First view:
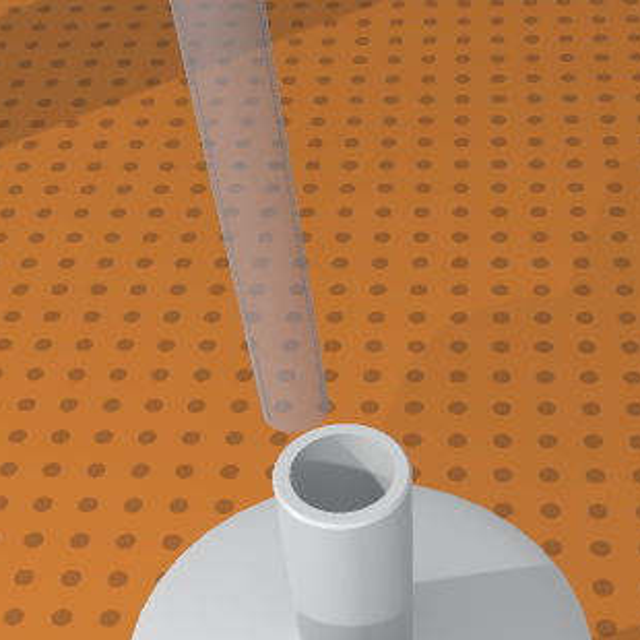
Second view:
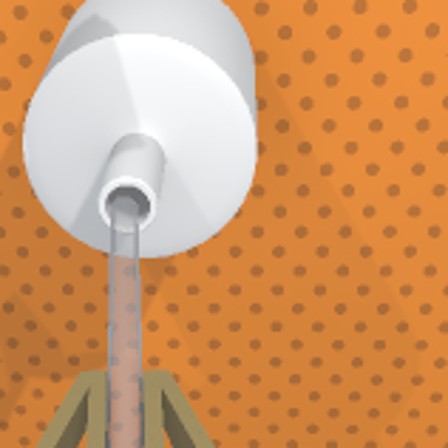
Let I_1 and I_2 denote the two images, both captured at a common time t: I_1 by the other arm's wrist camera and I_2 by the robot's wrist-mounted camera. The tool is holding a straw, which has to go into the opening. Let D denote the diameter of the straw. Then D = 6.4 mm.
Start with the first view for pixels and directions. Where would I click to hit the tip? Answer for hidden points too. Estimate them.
(296, 409)

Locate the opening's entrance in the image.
(341, 472)

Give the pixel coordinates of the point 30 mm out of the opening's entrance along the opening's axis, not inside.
(319, 217)

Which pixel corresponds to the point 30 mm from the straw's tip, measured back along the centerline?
(232, 80)

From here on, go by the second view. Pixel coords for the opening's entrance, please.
(127, 206)

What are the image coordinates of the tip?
(124, 209)

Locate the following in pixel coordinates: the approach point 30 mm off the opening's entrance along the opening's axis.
(116, 261)

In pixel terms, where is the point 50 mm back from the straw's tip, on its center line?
(124, 312)

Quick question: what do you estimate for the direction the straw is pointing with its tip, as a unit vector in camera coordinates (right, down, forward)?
[-0.02, -0.55, 0.83]

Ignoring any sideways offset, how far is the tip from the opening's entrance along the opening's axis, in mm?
11.7 mm

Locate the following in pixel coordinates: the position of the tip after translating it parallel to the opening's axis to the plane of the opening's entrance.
(128, 189)

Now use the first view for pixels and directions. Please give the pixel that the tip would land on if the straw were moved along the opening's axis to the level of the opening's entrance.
(307, 492)

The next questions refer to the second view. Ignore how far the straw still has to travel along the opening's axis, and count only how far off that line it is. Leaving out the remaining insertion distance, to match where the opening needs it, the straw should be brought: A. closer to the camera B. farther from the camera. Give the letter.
B

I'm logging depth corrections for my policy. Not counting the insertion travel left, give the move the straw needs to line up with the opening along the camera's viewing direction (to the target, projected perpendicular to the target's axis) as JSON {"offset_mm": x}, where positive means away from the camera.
{"offset_mm": 4.5}

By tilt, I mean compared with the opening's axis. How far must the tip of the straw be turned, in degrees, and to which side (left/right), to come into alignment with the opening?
5 degrees, right

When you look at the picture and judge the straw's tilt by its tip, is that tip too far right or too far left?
The tip is too far left.
